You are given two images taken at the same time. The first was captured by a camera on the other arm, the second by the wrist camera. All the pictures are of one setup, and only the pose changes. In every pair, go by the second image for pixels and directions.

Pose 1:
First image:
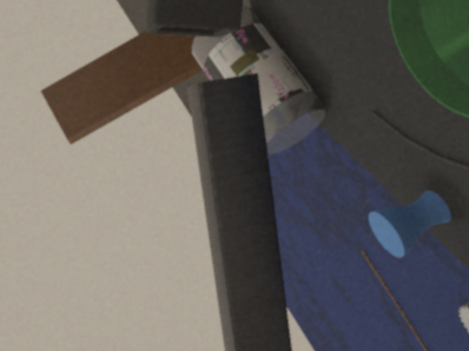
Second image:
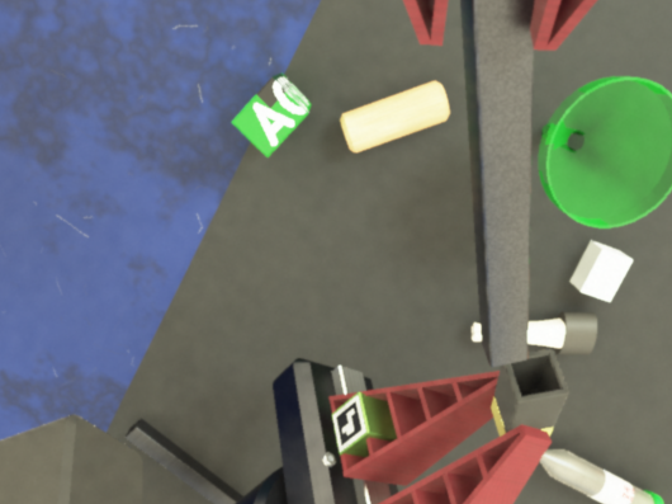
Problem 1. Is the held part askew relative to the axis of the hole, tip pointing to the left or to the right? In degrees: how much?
9.9° right

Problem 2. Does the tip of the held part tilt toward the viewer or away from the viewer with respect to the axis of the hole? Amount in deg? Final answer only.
8.1° toward
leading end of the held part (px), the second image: [504, 349]
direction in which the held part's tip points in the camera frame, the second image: [0.16, 0.68, 0.72]

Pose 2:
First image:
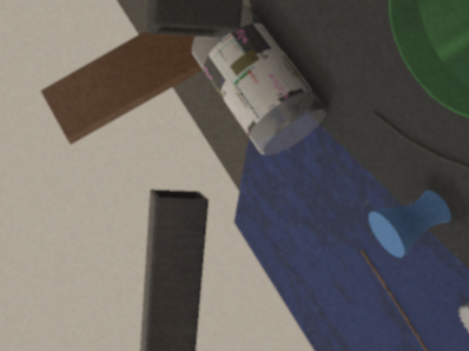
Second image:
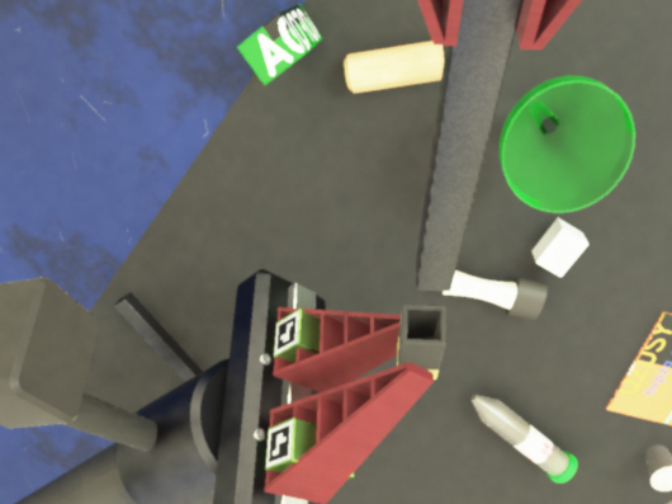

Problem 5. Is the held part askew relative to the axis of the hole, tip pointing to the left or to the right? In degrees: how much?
0.0°

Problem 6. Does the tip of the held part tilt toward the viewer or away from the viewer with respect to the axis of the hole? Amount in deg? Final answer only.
0.0°
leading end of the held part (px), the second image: [433, 275]
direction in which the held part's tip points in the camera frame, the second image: [-0.03, 0.42, 0.91]
